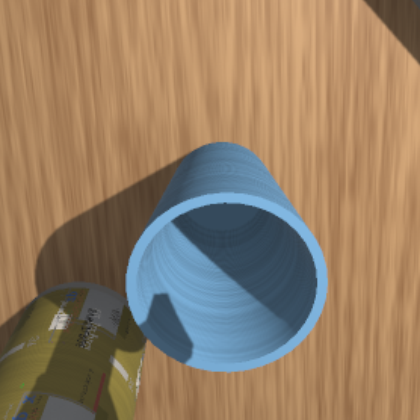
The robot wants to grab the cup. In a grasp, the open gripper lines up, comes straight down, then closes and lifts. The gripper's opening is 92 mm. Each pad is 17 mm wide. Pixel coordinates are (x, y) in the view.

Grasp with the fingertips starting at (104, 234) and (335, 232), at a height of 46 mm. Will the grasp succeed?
Yes
